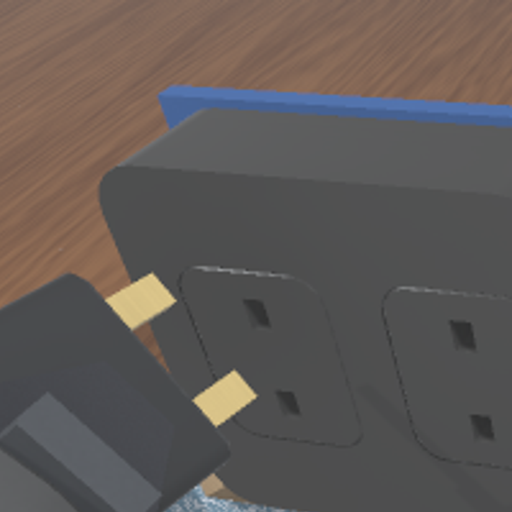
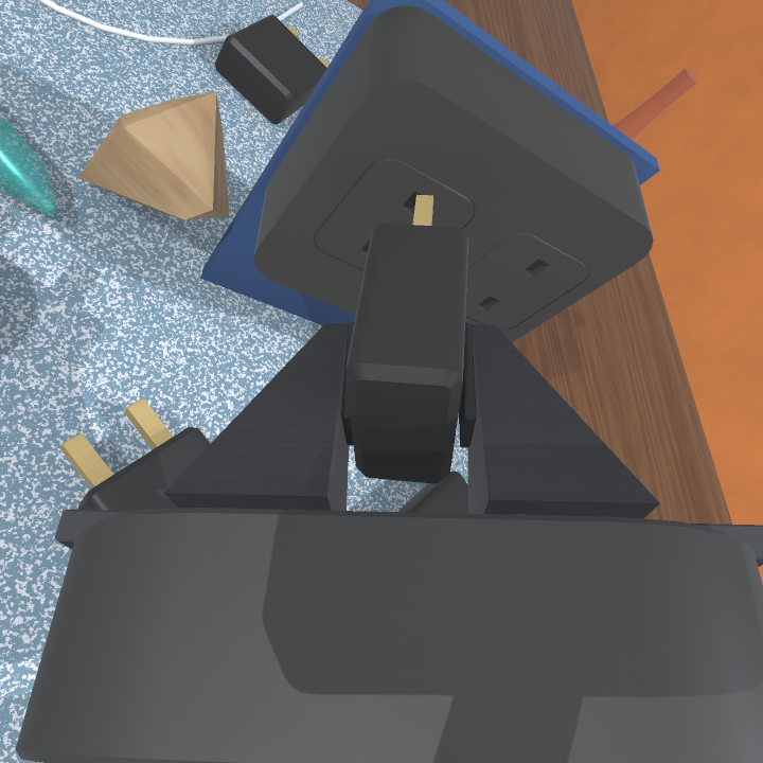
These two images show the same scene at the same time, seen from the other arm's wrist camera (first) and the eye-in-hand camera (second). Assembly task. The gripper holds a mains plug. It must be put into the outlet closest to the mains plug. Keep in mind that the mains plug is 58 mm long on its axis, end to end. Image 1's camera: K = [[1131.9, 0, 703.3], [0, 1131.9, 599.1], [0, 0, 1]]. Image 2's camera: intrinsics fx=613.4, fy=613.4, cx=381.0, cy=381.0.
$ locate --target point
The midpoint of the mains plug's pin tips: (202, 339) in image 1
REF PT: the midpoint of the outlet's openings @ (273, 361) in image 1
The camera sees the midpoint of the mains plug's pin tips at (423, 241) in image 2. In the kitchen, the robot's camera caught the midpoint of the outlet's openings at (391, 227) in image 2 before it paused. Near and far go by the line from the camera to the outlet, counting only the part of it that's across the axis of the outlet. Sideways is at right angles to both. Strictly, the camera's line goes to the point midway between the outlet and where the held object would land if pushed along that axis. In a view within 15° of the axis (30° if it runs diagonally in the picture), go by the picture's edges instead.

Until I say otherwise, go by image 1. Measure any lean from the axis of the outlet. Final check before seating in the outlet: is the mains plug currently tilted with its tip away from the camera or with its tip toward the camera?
It is tilted with its tip 4° toward the camera.
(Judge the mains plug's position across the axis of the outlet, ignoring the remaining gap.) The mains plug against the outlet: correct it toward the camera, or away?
away
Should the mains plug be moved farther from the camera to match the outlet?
Yes
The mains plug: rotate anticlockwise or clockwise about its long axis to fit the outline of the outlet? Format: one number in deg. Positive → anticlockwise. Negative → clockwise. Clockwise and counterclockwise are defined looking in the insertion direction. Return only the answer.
-35
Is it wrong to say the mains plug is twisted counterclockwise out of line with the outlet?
No
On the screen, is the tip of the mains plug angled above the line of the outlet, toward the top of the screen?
No
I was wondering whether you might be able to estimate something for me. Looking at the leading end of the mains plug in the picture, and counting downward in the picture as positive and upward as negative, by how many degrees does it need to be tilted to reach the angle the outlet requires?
-7°
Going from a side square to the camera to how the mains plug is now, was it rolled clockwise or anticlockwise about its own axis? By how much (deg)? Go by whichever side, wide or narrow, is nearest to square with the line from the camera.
Anticlockwise, 3 degrees
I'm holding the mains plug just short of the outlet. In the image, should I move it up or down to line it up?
down
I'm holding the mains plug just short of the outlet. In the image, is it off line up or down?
up
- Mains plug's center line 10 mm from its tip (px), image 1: (165, 363)
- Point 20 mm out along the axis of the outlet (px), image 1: (222, 414)
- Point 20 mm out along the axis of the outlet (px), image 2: (389, 282)
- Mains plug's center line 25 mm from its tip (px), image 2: (415, 313)
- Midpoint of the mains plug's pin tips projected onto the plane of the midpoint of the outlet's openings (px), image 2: (423, 192)
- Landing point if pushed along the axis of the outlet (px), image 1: (249, 295)
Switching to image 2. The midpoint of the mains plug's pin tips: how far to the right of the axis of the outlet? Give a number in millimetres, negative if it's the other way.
8.5
